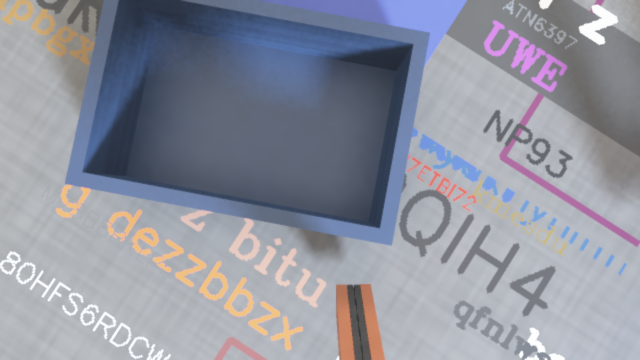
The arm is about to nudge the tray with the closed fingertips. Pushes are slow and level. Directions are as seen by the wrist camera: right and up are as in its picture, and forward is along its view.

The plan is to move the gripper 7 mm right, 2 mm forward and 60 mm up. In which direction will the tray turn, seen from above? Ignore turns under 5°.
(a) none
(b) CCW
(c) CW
b

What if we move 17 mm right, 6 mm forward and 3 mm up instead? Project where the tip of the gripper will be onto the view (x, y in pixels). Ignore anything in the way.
(402, 280)
